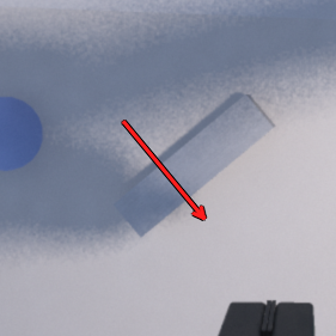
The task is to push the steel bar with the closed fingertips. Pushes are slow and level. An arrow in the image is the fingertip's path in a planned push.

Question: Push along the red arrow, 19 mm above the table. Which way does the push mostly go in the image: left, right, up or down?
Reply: down

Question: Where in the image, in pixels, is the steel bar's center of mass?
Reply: [197, 163]

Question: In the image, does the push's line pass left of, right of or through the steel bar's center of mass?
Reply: Left of it

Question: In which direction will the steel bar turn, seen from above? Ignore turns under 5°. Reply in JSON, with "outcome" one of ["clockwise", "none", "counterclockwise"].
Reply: {"outcome": "counterclockwise"}
